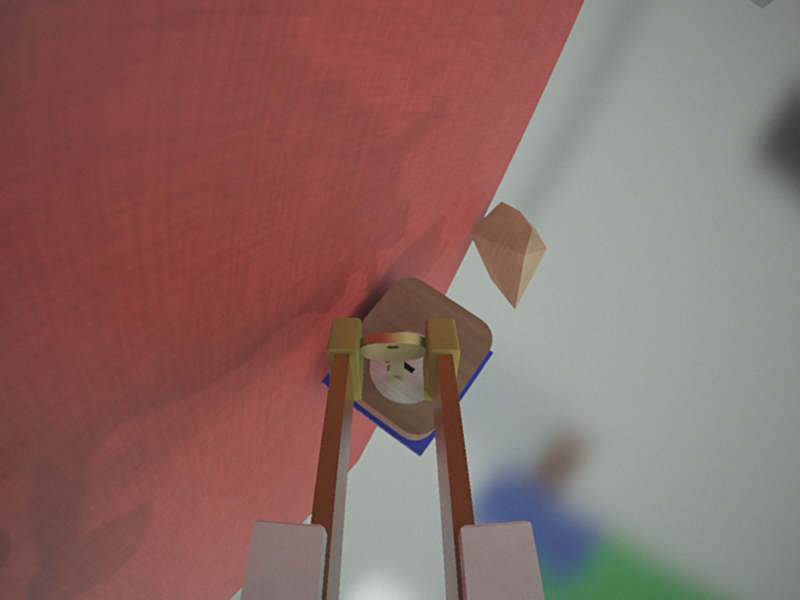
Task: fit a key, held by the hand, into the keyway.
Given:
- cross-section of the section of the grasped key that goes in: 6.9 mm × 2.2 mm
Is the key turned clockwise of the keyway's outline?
No.
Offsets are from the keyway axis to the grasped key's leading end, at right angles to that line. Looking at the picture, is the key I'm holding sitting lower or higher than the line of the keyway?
lower
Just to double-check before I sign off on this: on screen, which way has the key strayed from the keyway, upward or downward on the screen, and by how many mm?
Downward, 3.6 mm
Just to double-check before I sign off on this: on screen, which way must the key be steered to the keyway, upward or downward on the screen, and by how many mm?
Upward, 3.6 mm
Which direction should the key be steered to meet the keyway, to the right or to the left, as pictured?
It should be steered to the right.
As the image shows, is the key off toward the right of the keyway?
No
